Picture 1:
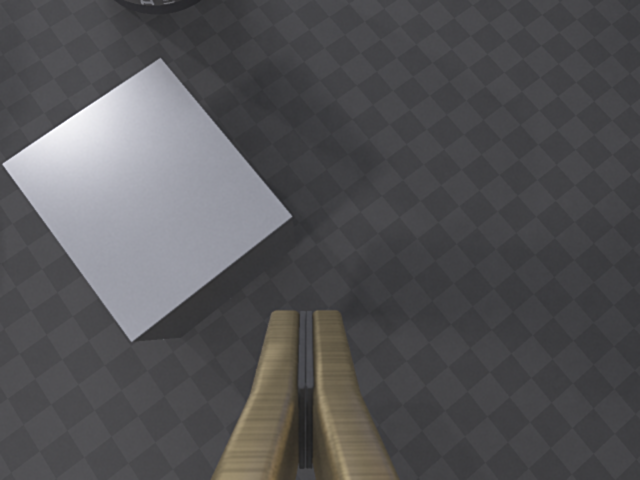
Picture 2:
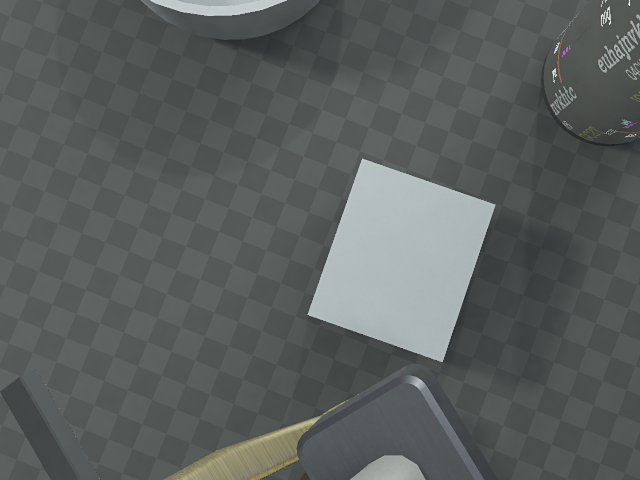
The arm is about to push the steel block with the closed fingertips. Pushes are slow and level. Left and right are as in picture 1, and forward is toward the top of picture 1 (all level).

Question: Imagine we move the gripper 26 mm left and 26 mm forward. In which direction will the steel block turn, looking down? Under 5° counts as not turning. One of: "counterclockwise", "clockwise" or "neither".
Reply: neither

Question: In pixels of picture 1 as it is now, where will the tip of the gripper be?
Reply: (212, 252)

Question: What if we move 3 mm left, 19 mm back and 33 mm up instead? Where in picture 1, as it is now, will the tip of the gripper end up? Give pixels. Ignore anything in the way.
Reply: (287, 463)
